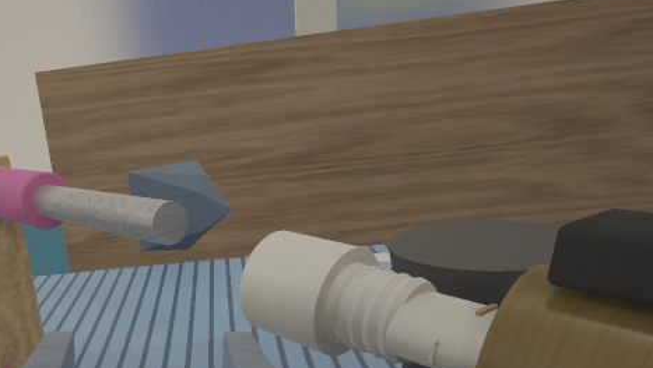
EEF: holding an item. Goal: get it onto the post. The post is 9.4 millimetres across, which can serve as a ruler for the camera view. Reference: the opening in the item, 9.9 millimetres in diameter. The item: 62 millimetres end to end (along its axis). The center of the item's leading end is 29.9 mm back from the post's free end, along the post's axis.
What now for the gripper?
Tilt the item's back end 2° up in the image and 5° closer to the camera, pivoting on its leading end. Shift the item 6.4 mm up in the image and 2.1 mm closer to the camera. Then push it straight on.
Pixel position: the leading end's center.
[273, 280]
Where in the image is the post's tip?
[170, 223]
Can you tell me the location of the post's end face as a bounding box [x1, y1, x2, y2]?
[152, 201, 187, 245]
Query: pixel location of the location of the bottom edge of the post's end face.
[165, 245]
